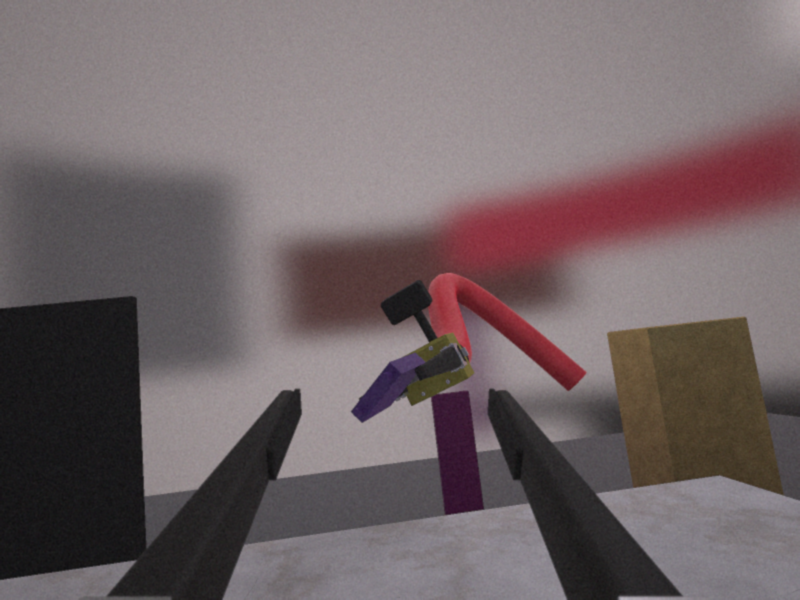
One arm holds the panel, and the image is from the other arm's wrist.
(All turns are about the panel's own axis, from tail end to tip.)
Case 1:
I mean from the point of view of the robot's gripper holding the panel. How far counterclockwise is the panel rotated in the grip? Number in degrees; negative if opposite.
-22

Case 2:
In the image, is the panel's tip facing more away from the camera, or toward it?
toward

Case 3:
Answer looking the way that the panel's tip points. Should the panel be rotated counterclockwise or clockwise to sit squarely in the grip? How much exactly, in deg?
counterclockwise, 22°
